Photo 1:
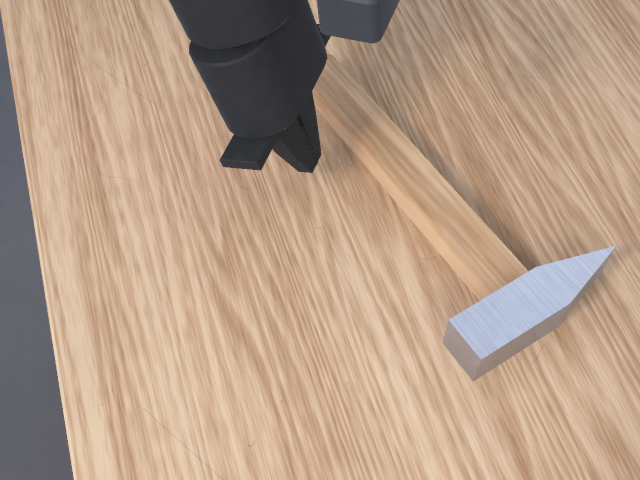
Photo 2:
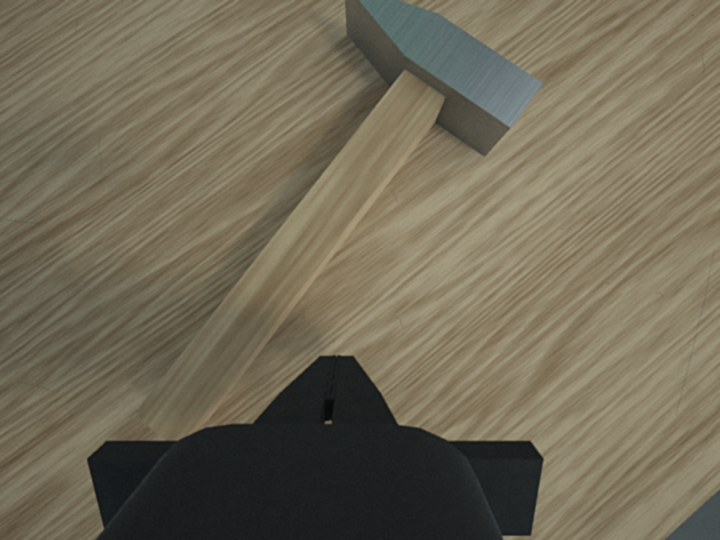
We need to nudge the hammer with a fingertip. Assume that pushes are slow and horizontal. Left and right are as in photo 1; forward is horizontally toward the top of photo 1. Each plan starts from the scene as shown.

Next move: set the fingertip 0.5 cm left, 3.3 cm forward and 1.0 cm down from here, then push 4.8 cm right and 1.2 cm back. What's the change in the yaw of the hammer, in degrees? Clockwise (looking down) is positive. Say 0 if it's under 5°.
11

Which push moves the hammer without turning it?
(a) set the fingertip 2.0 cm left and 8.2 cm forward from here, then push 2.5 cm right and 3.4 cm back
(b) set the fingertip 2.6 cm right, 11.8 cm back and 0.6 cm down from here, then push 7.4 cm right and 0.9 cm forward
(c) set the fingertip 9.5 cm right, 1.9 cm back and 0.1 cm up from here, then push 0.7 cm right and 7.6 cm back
(a)

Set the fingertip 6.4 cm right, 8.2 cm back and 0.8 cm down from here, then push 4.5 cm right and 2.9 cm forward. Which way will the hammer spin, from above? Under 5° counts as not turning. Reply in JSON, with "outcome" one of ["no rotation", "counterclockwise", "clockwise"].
{"outcome": "clockwise"}

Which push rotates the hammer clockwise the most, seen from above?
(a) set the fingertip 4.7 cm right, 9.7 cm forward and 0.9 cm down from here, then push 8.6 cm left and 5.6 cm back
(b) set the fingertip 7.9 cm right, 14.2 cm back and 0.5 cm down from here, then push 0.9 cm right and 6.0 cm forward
(b)

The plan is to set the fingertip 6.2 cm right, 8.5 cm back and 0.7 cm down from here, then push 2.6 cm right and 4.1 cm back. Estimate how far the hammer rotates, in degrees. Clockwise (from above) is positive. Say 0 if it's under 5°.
-33

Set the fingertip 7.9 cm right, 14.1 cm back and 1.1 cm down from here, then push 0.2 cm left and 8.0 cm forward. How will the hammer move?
It slides, and turns clockwise by about 60° (seen from above).

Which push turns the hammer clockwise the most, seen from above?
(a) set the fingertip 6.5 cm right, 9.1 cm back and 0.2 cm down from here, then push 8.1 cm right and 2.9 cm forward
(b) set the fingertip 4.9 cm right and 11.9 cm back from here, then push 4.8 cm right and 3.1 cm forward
(a)

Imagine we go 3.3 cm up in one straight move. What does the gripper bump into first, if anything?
Nothing
